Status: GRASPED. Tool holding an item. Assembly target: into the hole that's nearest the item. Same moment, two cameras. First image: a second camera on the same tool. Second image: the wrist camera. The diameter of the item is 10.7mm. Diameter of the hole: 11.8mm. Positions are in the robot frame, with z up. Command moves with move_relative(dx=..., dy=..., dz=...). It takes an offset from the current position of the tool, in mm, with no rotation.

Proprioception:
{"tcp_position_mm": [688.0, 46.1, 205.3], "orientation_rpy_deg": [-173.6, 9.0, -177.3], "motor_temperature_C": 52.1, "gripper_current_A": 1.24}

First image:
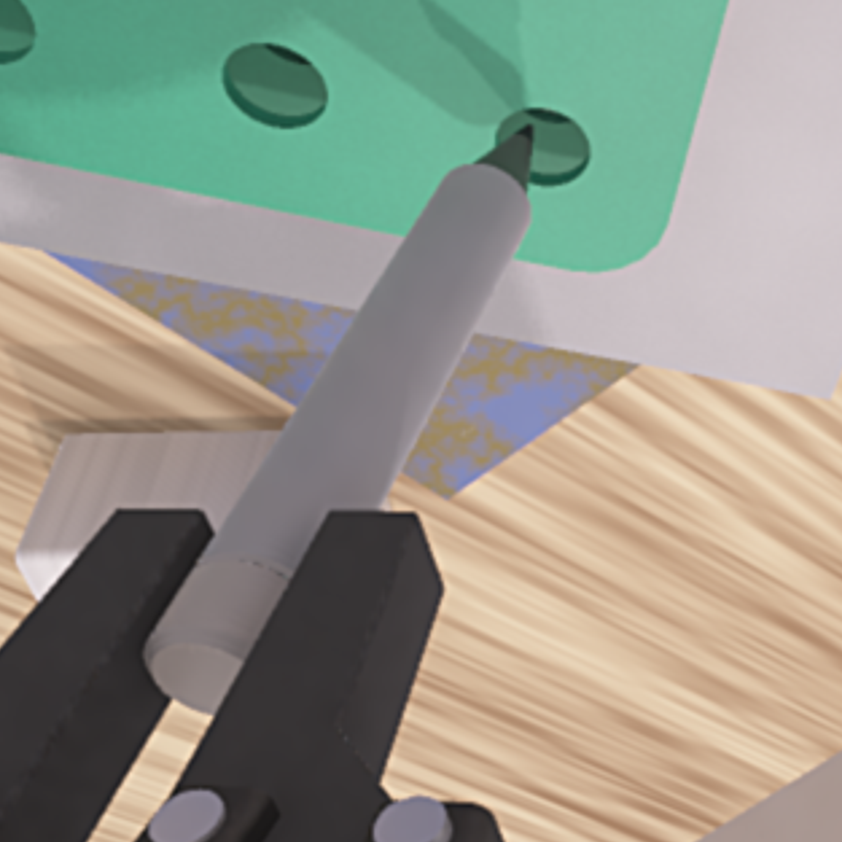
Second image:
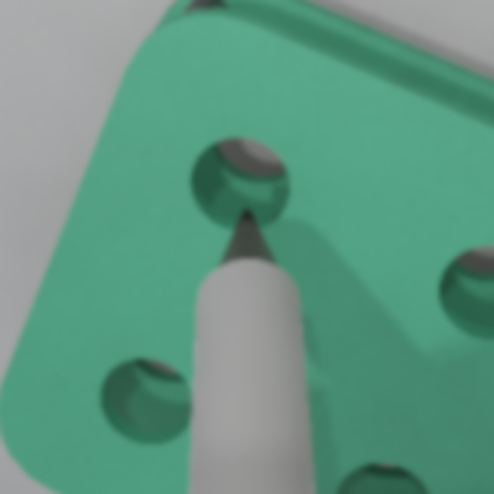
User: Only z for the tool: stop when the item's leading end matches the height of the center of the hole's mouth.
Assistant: move_relative(dx=0.0, dy=0.0, dz=-0.3)

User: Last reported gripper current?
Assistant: 1.24 A
